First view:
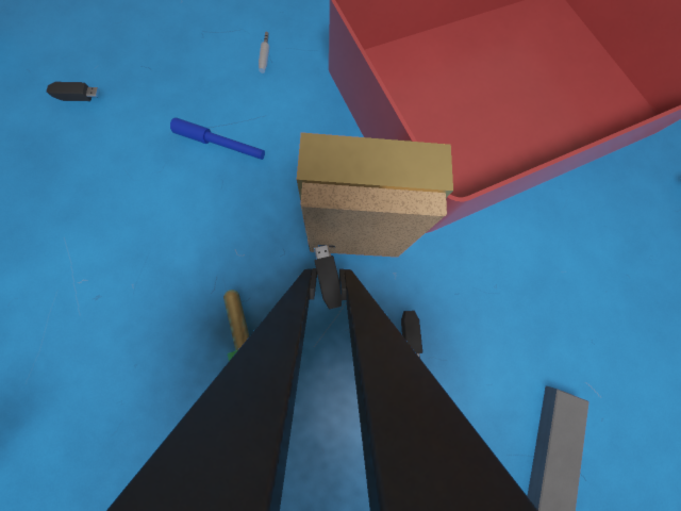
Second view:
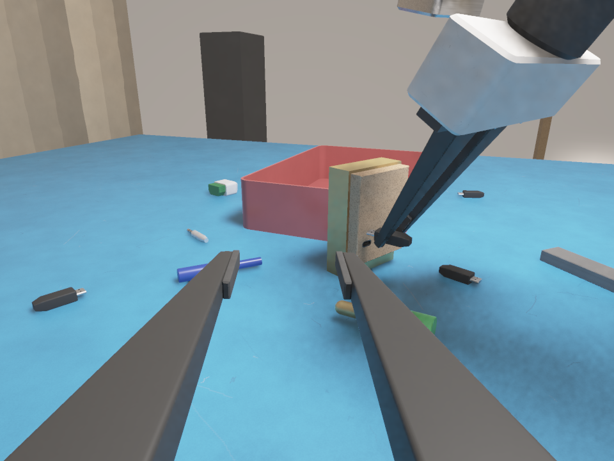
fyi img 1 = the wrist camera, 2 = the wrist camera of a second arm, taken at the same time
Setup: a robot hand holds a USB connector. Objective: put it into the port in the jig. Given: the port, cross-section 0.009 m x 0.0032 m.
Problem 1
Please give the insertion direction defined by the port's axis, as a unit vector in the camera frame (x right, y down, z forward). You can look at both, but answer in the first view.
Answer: [0.05, -0.97, 0.24]

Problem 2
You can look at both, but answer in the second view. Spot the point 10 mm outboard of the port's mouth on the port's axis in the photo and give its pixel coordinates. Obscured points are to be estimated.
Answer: x=376, y=247

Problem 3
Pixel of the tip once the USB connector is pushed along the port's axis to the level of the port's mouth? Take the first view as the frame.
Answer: x=321, y=240

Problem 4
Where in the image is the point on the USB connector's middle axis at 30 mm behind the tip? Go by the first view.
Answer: x=333, y=300

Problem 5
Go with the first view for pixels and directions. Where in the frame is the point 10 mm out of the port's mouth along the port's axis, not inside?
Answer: x=325, y=262

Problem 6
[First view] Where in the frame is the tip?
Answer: x=321, y=246

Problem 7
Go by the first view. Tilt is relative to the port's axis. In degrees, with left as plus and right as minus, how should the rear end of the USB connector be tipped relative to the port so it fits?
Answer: +16°

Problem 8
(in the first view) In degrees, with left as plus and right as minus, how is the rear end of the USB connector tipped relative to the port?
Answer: -16°

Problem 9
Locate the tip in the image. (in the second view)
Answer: x=368, y=231

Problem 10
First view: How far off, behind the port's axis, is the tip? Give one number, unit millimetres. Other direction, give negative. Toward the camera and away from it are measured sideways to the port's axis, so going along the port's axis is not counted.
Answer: -11.7

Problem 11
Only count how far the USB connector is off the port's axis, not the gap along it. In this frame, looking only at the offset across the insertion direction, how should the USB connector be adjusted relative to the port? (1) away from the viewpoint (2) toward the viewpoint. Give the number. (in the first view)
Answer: 1

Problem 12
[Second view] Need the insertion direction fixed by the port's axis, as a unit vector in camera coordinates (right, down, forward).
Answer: [-0.65, -0.26, 0.71]

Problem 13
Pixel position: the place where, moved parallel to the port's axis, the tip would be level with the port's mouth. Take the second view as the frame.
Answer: x=364, y=230

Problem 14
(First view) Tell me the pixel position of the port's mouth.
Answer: x=326, y=246

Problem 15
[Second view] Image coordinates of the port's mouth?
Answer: x=366, y=243

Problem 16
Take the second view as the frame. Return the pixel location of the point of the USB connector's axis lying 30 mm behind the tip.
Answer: x=405, y=240

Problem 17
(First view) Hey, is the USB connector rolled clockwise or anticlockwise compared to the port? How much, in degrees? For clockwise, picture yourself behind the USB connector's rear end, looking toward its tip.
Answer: Anticlockwise, 1 degree
